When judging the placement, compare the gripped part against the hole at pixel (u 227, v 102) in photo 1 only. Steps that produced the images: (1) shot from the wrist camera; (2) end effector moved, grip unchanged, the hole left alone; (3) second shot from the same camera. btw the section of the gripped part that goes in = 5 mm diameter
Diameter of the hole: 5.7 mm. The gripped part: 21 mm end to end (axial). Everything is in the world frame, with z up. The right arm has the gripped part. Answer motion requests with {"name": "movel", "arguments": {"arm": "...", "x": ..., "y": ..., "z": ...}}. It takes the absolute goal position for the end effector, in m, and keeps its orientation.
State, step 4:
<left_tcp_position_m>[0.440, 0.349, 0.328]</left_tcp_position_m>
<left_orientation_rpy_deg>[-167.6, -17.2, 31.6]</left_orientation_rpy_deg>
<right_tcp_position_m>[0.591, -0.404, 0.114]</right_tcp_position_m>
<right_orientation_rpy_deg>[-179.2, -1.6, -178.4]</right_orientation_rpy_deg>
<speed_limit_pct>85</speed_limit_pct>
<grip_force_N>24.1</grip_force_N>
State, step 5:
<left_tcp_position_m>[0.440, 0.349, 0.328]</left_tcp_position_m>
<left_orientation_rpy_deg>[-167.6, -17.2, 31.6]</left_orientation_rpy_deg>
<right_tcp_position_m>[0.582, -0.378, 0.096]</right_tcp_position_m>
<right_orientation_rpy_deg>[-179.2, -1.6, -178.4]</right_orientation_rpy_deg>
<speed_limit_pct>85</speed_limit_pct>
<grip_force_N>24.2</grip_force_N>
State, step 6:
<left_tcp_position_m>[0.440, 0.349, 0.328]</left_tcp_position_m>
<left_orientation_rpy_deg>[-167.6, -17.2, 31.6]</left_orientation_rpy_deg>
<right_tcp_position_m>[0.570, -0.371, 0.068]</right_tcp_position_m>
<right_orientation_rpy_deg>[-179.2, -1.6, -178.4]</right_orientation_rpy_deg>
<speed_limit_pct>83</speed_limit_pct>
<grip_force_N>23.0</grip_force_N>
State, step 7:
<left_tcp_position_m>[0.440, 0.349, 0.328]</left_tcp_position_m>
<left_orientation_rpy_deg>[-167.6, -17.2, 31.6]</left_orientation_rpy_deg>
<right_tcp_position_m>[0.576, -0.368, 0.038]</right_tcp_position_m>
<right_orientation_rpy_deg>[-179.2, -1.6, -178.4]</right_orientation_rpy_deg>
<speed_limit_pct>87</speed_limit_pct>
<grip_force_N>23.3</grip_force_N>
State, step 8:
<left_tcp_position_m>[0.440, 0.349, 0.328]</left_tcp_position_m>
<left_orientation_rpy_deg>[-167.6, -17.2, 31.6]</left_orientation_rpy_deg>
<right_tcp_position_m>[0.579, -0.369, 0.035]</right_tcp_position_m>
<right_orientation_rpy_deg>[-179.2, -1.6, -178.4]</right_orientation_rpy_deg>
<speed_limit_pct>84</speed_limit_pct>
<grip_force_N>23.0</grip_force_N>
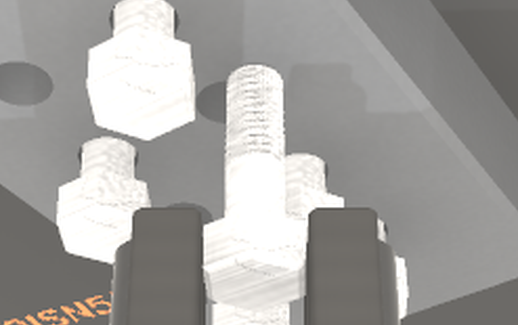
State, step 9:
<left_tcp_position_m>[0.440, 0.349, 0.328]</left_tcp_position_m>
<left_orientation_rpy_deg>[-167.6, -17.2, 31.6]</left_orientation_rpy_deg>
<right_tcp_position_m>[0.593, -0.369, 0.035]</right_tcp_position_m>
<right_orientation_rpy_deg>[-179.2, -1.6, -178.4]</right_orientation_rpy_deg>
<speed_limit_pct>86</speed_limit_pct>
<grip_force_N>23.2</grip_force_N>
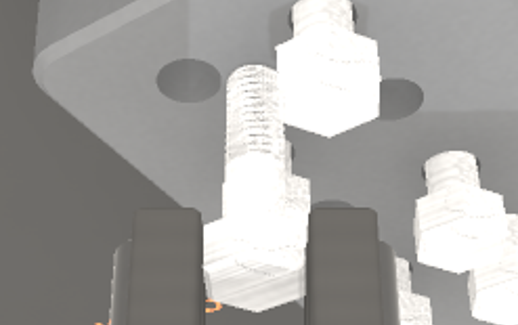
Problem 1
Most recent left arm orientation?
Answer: [-167.6, -17.2, 31.6]
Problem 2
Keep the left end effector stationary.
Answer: {"name": "movel", "arguments": {"arm": "left", "x": 0.440, "y": 0.349, "z": 0.328}}
